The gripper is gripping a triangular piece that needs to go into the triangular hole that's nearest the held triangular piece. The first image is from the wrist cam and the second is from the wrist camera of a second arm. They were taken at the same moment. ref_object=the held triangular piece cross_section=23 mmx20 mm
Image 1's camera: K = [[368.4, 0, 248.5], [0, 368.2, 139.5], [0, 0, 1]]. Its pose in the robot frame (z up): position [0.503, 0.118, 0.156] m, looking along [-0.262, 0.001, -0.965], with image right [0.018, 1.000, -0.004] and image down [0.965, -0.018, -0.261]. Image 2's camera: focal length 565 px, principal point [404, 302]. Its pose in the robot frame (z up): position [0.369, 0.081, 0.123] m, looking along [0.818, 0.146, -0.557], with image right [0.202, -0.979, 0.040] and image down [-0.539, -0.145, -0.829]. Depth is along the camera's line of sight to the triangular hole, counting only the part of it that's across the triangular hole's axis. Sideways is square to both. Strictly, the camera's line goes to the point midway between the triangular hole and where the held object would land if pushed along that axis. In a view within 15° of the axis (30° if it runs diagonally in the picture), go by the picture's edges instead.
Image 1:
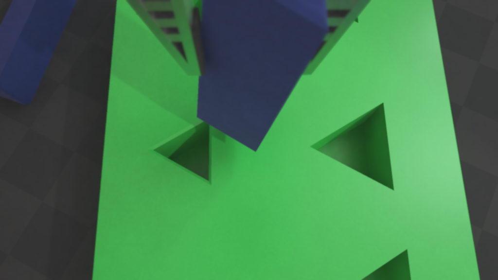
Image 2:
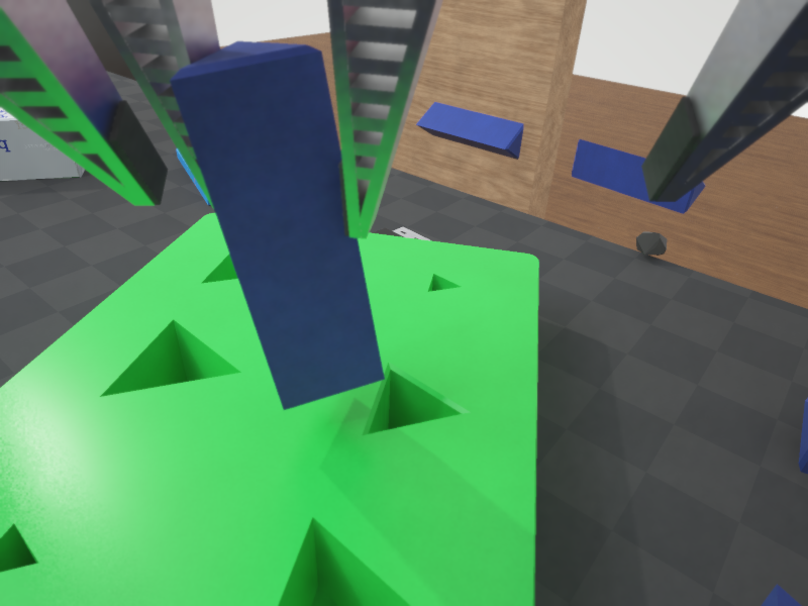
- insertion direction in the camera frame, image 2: [-0.04, 0.83, 0.56]
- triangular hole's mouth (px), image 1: [190, 148]
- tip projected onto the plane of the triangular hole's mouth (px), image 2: [331, 410]
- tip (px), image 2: [330, 379]
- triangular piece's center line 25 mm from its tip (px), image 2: [306, 289]
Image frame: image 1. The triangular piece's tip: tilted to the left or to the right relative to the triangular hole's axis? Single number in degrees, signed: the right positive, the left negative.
-9
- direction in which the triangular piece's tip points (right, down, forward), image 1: [-0.15, 0.31, 0.94]
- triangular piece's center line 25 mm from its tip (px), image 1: [246, 88]
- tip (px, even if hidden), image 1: [235, 120]
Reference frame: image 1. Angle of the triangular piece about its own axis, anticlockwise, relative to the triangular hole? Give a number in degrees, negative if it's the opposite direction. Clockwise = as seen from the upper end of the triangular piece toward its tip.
-1
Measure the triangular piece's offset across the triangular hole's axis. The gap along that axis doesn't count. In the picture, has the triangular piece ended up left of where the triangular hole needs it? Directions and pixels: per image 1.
No
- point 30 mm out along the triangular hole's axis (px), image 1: [173, 123]
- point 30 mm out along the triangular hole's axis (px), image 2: [413, 299]
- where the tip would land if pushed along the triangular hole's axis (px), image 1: [236, 128]
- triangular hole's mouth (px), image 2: [407, 401]
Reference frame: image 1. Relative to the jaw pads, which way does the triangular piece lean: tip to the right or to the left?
left
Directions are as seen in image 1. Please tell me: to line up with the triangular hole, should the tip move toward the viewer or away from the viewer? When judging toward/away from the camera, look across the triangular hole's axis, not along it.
toward
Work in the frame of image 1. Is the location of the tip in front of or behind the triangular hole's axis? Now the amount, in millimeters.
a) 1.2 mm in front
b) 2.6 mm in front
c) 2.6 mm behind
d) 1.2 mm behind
d
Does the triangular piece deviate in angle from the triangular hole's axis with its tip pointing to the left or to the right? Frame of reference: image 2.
right
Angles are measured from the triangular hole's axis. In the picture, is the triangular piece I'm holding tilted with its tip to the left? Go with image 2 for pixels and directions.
No
